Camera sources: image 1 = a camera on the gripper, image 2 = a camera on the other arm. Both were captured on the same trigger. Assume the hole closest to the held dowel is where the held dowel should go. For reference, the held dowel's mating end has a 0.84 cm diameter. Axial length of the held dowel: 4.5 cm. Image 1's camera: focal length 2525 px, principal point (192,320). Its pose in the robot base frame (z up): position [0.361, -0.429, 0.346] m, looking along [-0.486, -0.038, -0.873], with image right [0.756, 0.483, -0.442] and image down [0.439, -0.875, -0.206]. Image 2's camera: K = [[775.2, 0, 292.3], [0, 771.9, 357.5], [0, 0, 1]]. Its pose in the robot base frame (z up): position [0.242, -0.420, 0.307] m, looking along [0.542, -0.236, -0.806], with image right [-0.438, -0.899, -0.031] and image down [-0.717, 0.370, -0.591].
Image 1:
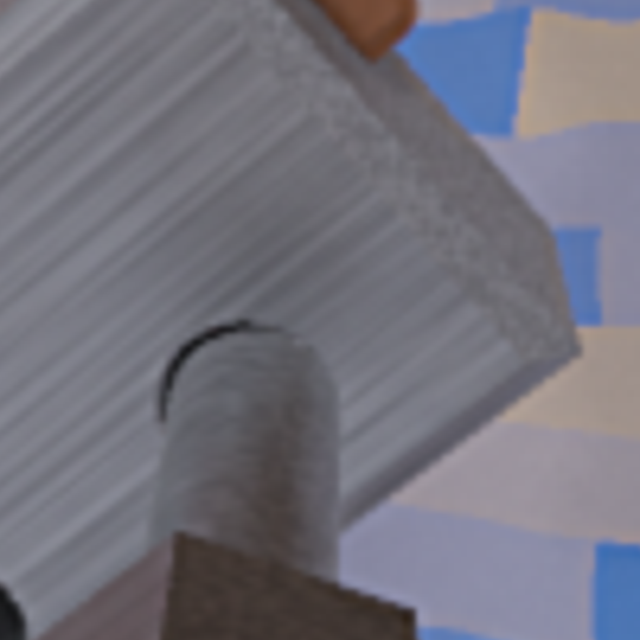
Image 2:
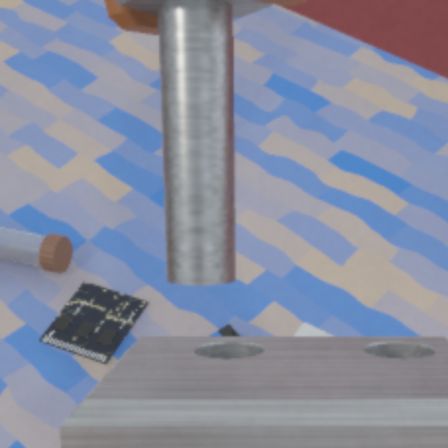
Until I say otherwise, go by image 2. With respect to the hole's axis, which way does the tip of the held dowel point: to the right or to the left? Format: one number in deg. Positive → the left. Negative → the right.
0
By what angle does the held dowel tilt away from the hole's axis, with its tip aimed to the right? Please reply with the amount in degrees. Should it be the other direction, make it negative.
0
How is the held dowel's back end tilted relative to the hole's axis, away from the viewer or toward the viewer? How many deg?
0°
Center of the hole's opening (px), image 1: (244,405)
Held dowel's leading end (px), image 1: (254,409)
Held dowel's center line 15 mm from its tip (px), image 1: (242,546)
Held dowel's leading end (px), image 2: (201,280)
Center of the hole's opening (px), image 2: (229,349)
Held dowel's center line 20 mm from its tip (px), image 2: (197,109)
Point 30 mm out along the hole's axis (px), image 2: (224,104)
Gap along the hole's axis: 9.3 mm
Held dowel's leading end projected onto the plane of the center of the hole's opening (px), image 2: (203,353)
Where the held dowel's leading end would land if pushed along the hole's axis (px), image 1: (261,341)
